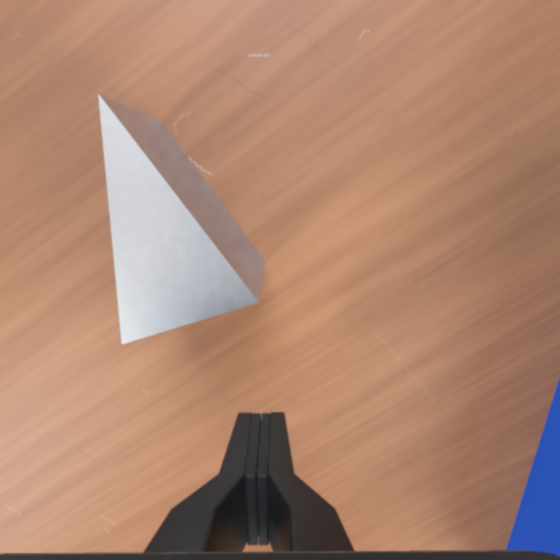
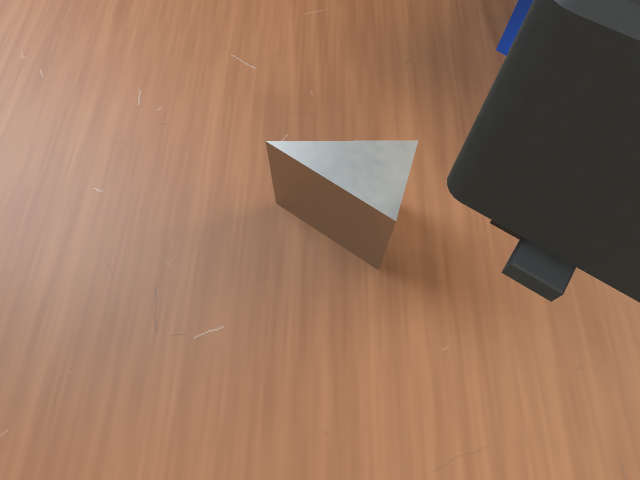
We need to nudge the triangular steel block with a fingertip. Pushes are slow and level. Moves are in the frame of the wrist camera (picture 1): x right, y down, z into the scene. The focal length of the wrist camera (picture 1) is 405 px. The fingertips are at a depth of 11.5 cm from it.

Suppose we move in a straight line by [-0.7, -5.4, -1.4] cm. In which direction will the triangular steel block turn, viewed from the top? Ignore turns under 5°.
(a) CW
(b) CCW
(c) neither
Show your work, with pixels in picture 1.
The push goes from [262, 442] to [231, 250].
In picture 1, it goes mostly up.
The center of mass is at [185, 238]. Projected to the push's height, it's at [175, 244].
The push's line passes right of the center of mass.
Pushing up, right of the center of mass, turns it counterclockwise.
Answer: b

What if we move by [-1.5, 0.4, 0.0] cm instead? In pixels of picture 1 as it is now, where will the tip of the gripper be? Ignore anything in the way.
[208, 457]

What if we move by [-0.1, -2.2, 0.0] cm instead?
[257, 366]
